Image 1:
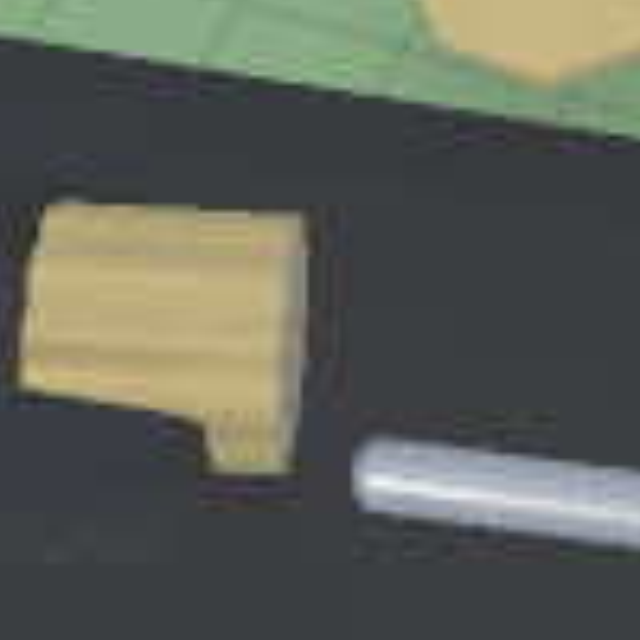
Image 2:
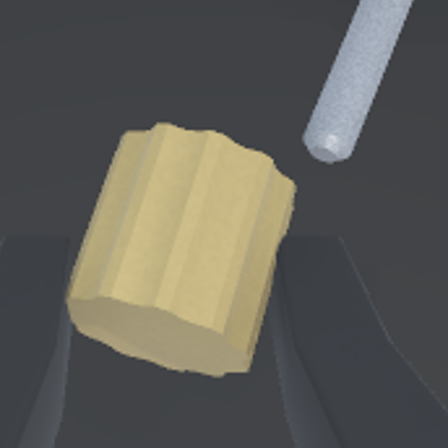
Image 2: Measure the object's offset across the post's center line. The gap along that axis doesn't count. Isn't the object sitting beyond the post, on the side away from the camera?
Yes
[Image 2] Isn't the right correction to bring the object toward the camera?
Yes
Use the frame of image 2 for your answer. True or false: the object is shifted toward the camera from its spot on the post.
False
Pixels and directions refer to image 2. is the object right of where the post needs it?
no
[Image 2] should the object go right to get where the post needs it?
yes
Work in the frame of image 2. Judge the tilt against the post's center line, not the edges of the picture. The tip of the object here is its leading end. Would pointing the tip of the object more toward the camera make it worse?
No
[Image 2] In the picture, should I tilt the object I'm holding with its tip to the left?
No
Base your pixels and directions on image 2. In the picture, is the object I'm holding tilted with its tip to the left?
Yes
